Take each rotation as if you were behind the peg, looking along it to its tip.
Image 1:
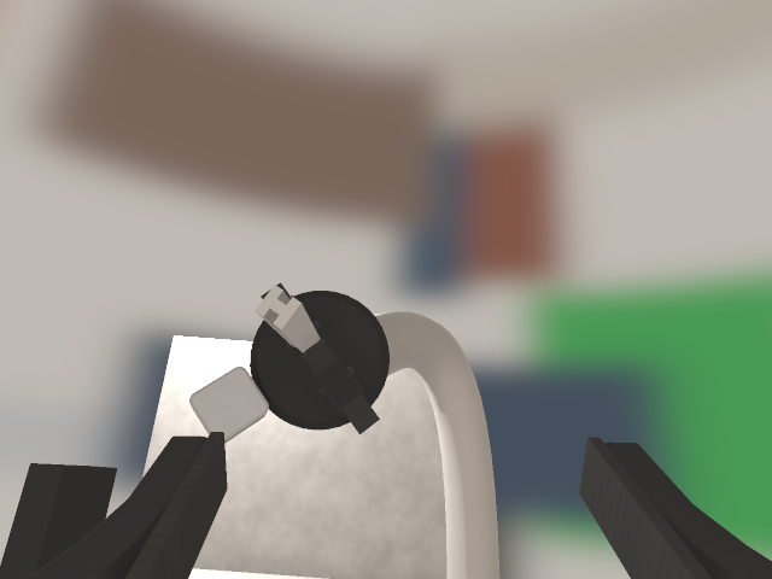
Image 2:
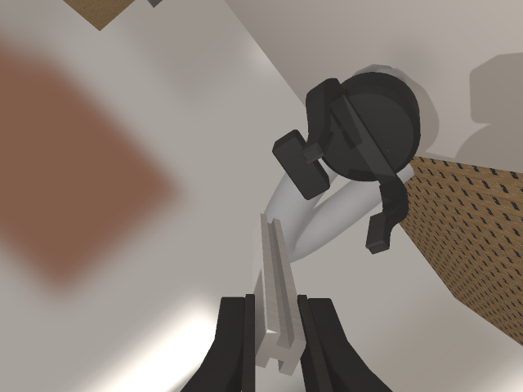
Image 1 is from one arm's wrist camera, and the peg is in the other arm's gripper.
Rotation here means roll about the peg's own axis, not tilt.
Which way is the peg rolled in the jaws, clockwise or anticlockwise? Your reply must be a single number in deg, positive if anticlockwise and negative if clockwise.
-19
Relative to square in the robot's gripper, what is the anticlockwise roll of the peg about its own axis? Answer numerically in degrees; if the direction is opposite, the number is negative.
-19
